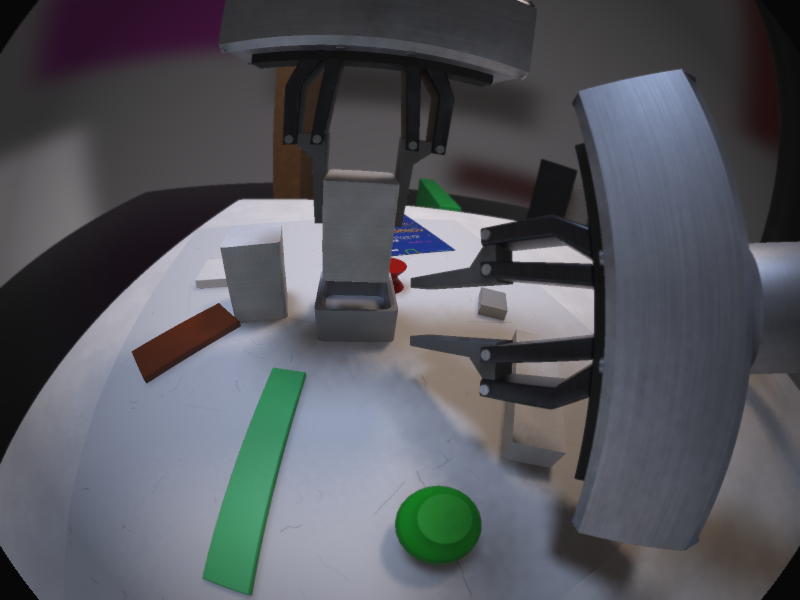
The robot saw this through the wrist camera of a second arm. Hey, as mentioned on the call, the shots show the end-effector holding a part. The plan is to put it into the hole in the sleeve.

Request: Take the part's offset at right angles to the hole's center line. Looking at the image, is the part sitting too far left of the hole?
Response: Yes
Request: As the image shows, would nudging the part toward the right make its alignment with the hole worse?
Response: No
